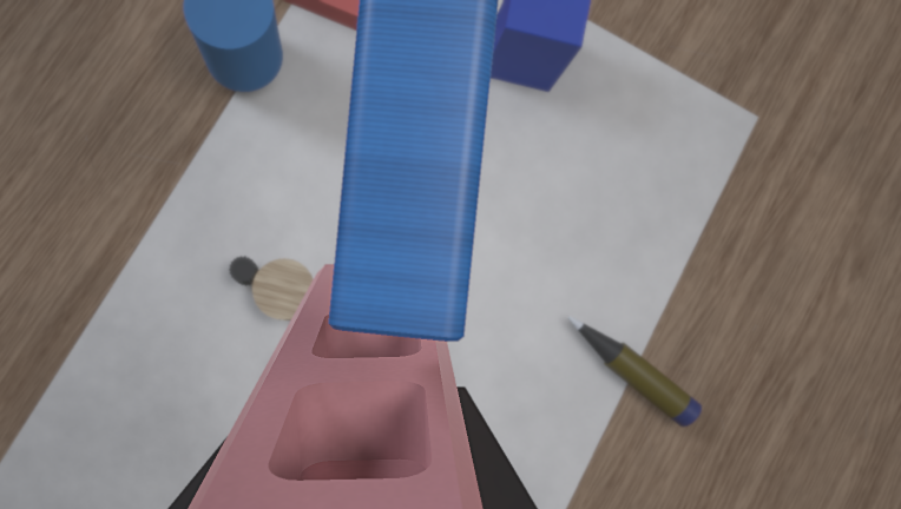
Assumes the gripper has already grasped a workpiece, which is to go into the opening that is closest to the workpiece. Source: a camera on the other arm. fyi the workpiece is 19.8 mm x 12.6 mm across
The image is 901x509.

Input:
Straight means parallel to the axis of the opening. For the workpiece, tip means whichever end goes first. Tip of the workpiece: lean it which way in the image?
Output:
Right
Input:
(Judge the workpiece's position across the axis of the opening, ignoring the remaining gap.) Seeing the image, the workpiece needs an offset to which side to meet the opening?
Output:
The left
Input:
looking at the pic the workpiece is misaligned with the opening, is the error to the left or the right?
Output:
to the right
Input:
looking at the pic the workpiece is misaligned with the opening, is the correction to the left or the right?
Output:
to the left
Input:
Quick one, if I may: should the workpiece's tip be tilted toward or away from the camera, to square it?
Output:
Away
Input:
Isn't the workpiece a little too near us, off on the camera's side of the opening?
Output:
No
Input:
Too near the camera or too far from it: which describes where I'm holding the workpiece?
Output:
Too far from it.
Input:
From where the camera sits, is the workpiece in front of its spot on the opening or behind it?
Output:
behind
